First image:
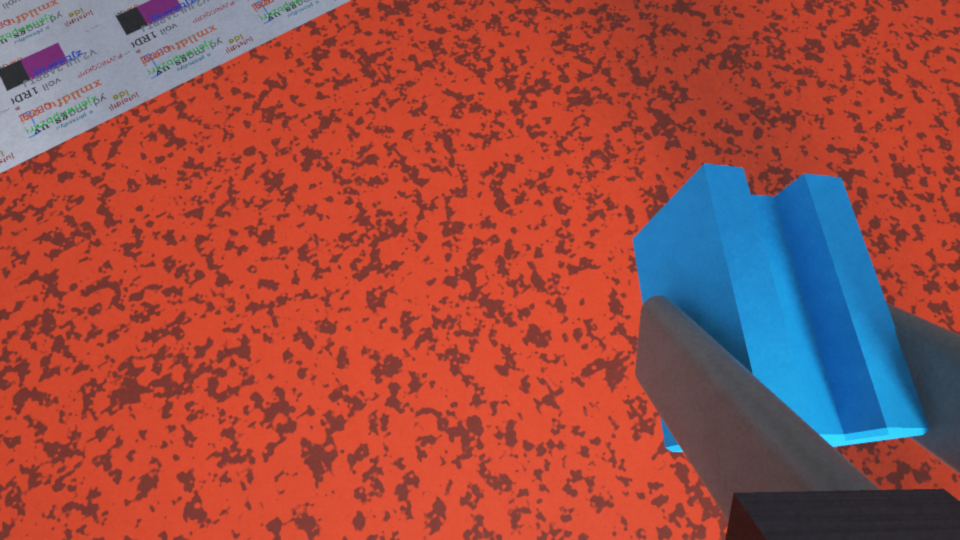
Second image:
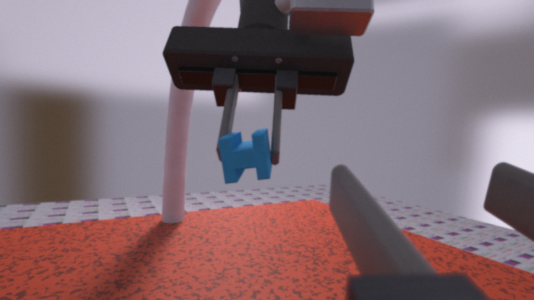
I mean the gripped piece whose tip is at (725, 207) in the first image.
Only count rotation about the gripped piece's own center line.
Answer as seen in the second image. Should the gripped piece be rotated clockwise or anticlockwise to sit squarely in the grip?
clockwise
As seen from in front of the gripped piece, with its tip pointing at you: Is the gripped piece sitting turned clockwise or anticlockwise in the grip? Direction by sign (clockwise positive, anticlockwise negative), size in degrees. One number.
-10
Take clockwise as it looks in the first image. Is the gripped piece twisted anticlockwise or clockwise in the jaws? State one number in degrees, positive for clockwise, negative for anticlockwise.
10
